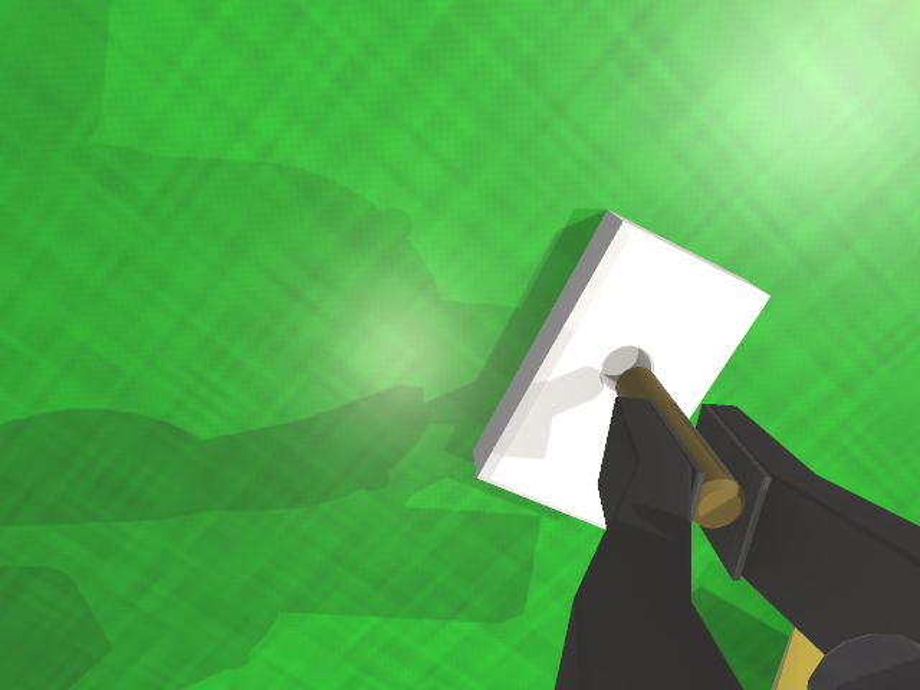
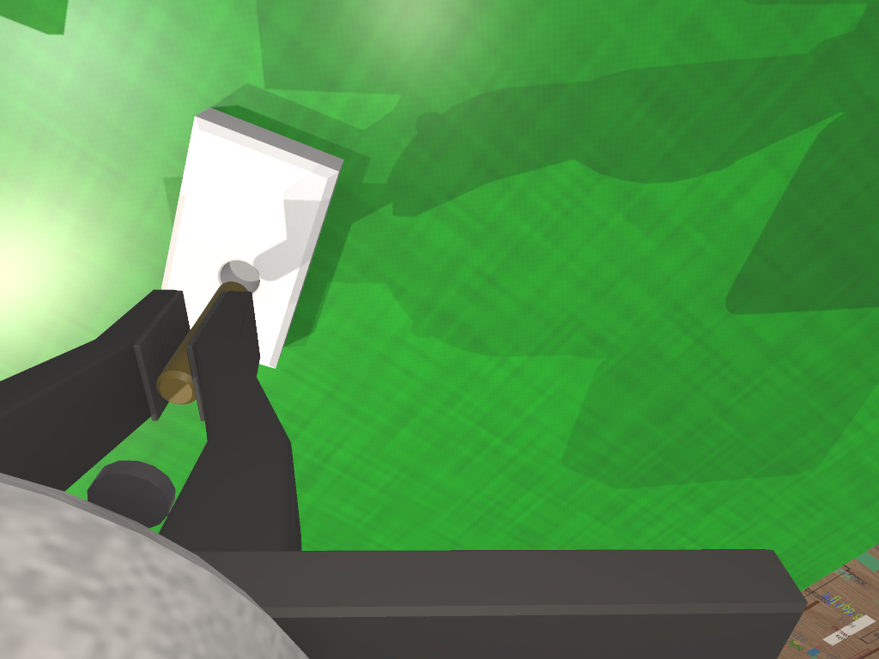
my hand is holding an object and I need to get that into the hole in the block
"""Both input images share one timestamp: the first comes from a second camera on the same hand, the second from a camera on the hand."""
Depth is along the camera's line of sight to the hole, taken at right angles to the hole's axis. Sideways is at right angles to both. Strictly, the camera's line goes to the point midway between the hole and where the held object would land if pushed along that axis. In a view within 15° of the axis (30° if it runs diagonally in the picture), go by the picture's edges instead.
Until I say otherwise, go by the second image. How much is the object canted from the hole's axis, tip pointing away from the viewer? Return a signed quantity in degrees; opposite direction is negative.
0
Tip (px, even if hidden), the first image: (634, 383)
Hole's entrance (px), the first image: (626, 370)
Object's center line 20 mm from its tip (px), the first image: (679, 449)
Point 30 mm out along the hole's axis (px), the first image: (694, 469)
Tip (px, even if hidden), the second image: (234, 294)
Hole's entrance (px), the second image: (239, 279)
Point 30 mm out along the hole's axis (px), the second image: (191, 356)
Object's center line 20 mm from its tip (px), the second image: (203, 346)
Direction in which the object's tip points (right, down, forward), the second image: [-0.04, -0.50, 0.87]
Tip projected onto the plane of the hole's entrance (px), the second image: (242, 281)
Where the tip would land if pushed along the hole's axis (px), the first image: (623, 367)
